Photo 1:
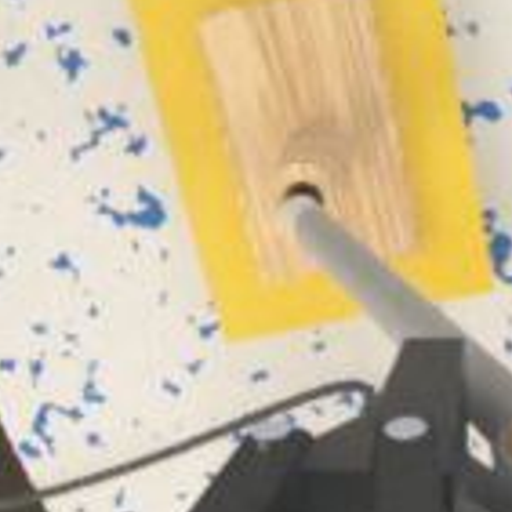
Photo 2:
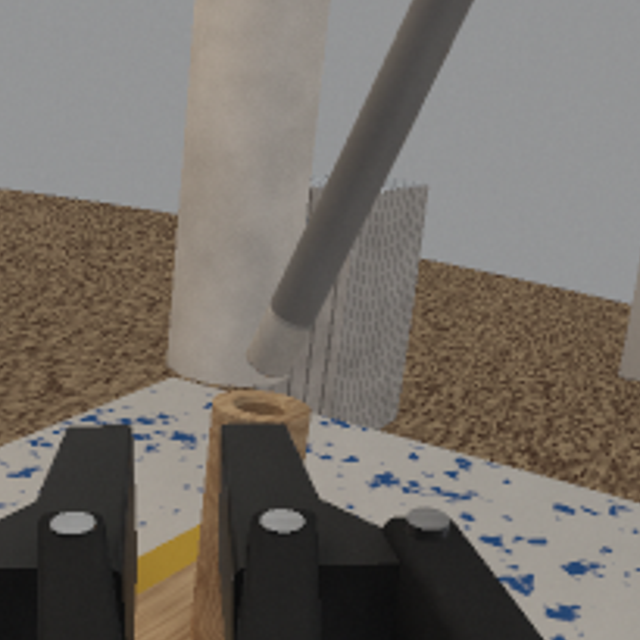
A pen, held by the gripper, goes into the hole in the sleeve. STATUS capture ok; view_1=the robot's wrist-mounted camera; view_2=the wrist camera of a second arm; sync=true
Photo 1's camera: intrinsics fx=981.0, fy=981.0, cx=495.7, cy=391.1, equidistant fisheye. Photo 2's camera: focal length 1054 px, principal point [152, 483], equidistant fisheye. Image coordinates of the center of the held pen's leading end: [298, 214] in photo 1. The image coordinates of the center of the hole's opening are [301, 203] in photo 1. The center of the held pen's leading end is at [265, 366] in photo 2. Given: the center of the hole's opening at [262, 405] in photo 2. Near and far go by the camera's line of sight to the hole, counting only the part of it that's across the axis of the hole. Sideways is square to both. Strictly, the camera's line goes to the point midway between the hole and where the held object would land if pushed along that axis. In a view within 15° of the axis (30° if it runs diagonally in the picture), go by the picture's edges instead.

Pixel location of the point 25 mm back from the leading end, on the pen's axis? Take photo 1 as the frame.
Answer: [328, 243]
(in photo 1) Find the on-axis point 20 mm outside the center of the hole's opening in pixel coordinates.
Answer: [292, 229]
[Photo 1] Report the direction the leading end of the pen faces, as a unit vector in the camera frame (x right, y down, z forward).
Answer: [-0.44, -0.41, 0.80]
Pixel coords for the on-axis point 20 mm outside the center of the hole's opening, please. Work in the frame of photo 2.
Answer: [272, 309]
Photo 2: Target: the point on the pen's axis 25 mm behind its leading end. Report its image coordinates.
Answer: [316, 262]
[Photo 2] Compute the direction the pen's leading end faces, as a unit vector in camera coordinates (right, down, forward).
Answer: [-0.34, 0.74, 0.58]
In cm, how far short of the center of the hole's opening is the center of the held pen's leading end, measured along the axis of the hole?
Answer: 0.8 cm
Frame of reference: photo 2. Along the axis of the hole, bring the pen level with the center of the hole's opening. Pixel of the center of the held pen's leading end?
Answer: [261, 405]
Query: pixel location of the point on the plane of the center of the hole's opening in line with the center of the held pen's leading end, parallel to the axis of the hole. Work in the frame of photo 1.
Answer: [302, 203]
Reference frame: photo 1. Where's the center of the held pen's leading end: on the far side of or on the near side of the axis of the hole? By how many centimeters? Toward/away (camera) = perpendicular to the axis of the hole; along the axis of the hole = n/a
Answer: 0.0 cm
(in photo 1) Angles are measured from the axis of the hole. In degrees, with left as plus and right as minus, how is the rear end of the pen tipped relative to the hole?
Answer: -19°
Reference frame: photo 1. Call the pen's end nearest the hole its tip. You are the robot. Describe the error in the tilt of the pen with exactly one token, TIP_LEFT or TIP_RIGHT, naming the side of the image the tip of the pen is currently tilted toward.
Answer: TIP_LEFT
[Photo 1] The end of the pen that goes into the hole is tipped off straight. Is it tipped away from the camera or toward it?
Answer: away
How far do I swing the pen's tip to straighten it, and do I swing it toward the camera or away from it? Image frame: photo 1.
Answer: 10°, toward the camera
